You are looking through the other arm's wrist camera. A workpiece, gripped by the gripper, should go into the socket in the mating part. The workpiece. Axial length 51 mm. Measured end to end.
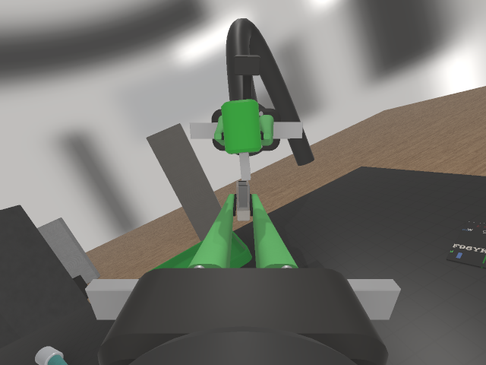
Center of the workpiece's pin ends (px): (246, 179)
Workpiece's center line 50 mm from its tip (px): (240, 106)
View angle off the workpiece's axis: 84.4°
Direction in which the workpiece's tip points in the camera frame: [0.09, 0.99, 0.11]

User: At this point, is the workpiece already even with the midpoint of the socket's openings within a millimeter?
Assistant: No
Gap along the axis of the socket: 11 mm
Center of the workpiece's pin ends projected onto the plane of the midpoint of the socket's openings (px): (246, 194)
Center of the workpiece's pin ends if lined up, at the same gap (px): (242, 170)

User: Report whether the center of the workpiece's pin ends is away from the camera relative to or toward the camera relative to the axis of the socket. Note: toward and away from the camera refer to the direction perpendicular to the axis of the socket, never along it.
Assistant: Toward

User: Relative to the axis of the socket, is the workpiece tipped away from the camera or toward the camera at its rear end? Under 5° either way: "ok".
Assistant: Away

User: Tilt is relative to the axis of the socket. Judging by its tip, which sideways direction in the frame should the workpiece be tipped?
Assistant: Left
